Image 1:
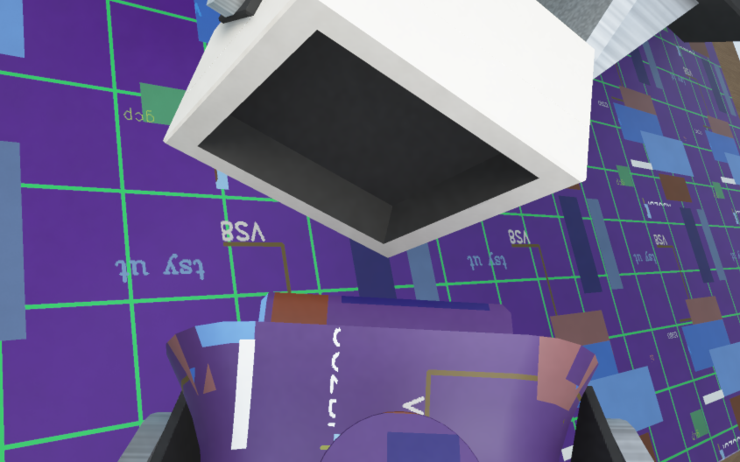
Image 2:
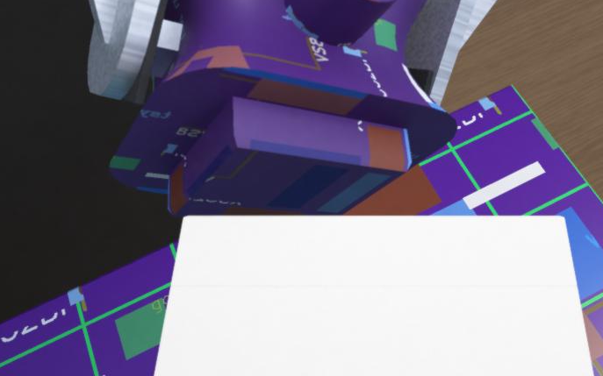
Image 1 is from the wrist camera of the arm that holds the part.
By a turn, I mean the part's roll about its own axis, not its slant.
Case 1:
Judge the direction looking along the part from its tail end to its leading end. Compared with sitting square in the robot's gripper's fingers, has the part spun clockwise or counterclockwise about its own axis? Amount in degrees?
5 degrees clockwise
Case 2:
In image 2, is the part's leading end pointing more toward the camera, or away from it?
toward
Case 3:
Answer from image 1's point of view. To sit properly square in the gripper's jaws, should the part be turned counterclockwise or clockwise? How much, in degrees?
5 degrees counterclockwise
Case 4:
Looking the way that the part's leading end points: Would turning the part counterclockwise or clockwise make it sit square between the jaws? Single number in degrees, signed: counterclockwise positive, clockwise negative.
5
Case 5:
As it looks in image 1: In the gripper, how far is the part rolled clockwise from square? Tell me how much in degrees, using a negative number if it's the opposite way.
5
